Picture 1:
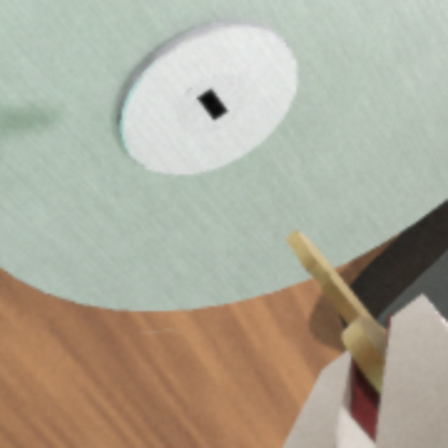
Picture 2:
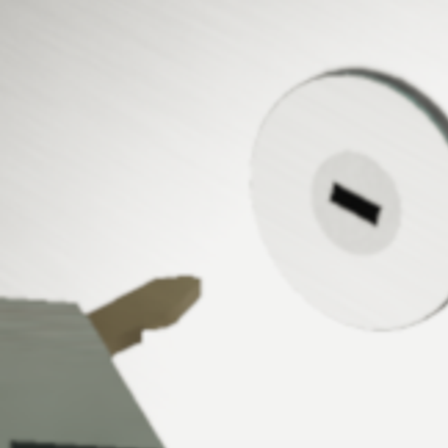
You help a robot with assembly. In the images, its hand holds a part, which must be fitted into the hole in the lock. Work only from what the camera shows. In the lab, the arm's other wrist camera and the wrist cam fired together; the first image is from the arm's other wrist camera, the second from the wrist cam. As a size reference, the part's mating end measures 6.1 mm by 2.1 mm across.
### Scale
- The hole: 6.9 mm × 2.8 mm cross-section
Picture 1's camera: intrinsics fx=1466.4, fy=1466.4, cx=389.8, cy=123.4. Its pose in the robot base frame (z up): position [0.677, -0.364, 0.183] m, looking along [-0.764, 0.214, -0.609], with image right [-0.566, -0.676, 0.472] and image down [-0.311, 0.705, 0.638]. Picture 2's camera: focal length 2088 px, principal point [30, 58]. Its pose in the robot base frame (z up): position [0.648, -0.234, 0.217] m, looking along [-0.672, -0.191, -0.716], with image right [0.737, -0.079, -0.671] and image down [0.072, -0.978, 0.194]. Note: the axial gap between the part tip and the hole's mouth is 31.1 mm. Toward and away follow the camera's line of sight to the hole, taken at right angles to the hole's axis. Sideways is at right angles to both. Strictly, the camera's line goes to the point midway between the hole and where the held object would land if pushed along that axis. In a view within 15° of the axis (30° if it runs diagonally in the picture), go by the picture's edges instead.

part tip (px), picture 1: [293, 236]
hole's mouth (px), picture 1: [212, 104]
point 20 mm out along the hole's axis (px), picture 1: [266, 189]
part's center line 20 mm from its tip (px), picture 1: [367, 330]
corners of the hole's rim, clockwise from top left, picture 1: [195, 97], [211, 87], [228, 111], [213, 121]
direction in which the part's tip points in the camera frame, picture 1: [-0.54, -0.59, 0.60]
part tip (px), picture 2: [196, 284]
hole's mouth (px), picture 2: [355, 203]
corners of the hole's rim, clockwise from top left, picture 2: [333, 179], [383, 206], [377, 228], [327, 201]
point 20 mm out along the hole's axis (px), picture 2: [249, 250]
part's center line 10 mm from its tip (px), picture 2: [132, 319]
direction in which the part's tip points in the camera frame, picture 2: [0.68, -0.27, 0.68]
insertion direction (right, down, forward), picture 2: [0.67, -0.19, 0.72]
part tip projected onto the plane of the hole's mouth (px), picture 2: [367, 209]
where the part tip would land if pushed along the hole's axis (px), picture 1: [207, 99]
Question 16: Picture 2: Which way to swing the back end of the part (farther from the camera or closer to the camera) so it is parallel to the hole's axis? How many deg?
closer, 3.4°
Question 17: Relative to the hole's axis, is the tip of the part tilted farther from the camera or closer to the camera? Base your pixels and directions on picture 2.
closer
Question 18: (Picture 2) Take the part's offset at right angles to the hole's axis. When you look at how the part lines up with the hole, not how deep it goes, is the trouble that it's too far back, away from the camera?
No
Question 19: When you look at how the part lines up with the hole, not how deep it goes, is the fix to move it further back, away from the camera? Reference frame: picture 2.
Yes
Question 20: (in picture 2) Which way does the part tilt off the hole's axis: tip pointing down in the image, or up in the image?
up
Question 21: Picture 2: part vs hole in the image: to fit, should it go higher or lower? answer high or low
high
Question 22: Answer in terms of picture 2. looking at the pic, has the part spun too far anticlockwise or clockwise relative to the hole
anticlockwise
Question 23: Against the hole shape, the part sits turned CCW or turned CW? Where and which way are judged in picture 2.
CCW
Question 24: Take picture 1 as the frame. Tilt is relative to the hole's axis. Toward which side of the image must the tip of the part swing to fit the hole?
Right
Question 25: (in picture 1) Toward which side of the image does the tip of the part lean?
Left
